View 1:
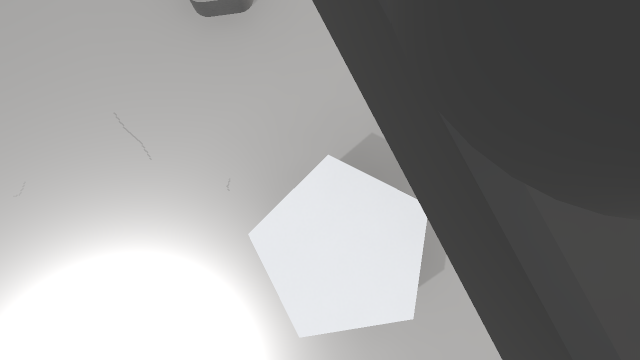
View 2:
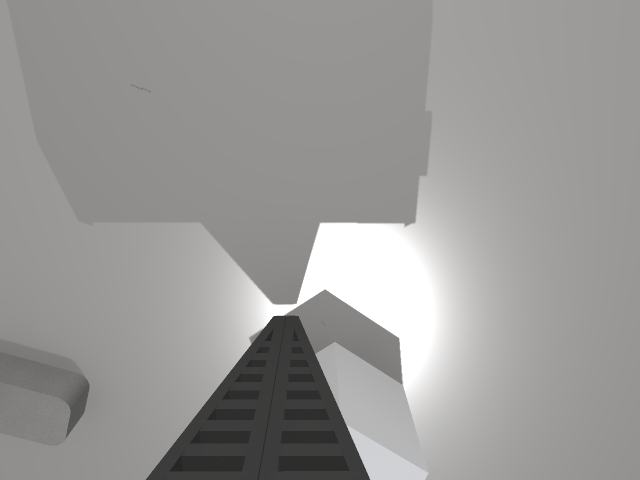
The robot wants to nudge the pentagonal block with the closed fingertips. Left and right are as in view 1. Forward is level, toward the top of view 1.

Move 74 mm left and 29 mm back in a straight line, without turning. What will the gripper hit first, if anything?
The pentagonal block
